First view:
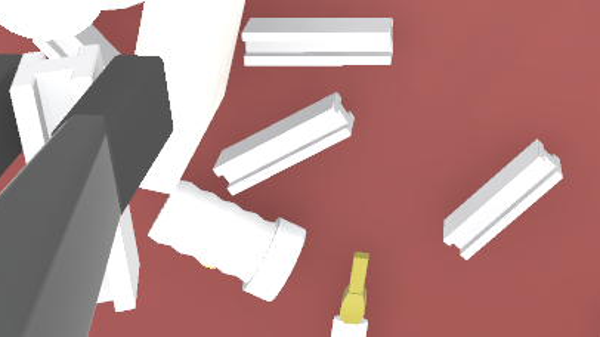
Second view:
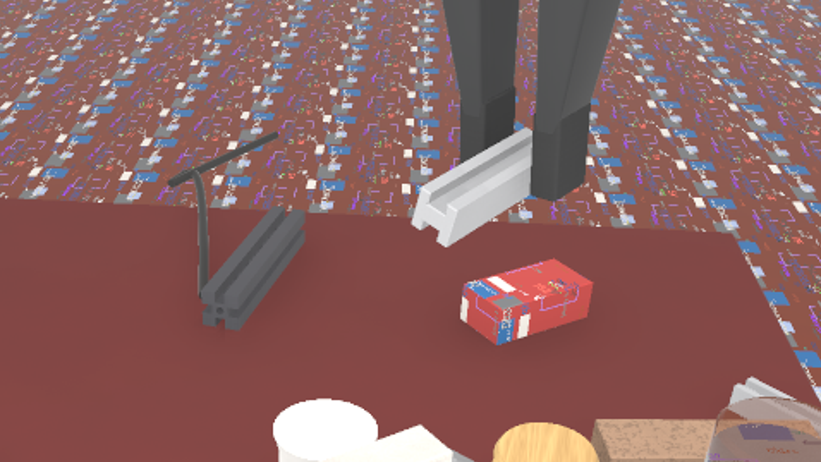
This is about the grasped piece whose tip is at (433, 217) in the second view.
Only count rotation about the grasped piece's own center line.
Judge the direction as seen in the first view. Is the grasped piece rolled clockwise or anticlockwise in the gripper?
anticlockwise
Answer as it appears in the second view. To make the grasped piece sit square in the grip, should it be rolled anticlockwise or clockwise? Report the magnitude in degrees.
18° anticlockwise
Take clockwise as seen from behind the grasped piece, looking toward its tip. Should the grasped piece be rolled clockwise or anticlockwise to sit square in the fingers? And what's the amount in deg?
18° clockwise
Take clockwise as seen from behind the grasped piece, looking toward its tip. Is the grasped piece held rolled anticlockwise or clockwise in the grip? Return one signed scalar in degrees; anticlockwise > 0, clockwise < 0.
18
